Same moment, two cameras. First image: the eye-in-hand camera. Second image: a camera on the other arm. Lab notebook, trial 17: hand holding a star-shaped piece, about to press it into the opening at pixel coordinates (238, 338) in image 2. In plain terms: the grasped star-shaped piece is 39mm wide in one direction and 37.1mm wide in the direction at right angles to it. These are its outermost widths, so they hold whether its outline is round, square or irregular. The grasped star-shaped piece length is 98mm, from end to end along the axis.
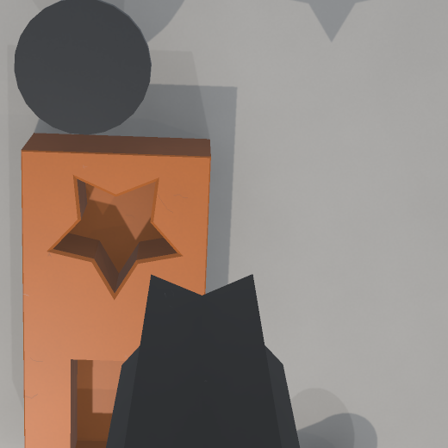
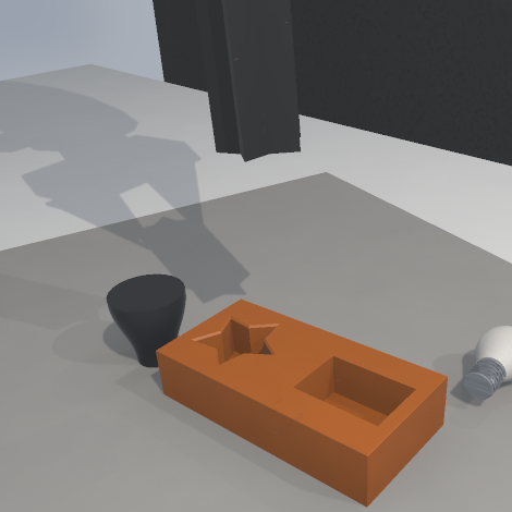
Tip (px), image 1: (202, 340)
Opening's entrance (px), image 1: (115, 232)
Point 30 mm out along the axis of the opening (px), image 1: (107, 263)
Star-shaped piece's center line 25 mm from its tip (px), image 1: (202, 382)
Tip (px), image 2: (262, 147)
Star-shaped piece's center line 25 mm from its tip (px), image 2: (256, 88)
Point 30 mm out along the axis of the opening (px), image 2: (232, 283)
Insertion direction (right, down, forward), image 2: [0.09, 0.86, 0.51]
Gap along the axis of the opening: 84.4 mm
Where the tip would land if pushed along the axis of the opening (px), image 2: (274, 314)
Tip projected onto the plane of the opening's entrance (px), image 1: (200, 233)
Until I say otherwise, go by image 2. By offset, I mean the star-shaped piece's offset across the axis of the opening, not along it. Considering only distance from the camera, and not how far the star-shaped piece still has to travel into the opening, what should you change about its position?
Move it closer to the camera
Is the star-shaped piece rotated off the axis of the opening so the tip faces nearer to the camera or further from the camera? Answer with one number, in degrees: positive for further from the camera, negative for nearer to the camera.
-1.3
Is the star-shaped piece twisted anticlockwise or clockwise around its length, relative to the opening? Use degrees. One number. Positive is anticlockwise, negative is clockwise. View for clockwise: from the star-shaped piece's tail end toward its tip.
2.4
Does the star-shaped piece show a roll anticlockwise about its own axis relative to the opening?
Yes
